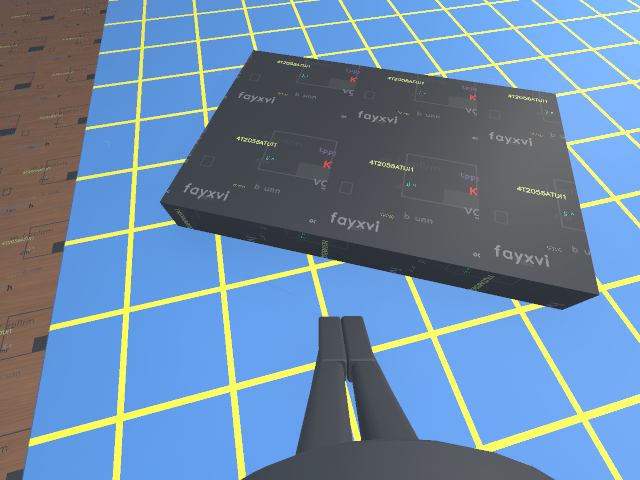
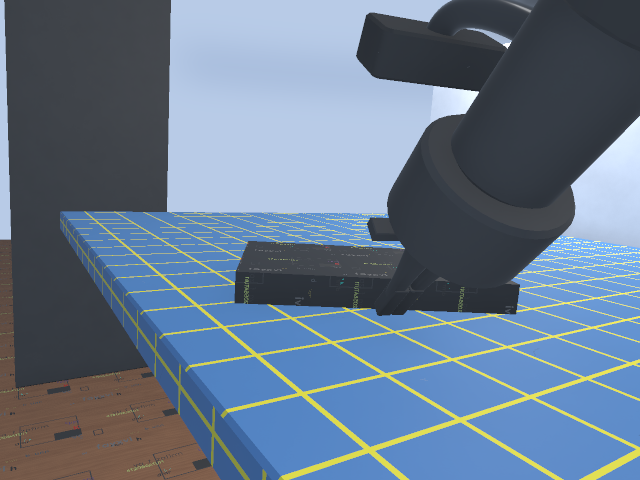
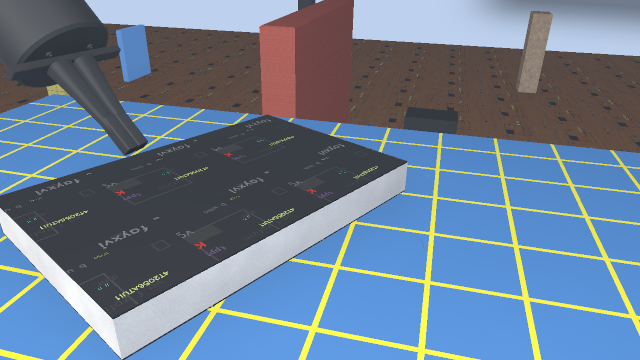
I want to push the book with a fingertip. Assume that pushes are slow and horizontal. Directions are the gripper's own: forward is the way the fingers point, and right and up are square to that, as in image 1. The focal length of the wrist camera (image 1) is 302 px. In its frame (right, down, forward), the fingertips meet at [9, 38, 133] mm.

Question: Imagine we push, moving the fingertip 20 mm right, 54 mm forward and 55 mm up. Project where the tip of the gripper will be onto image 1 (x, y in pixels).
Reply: [369, 186]

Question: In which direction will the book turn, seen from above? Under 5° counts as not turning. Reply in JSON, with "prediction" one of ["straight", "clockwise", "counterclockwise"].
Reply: {"prediction": "straight"}
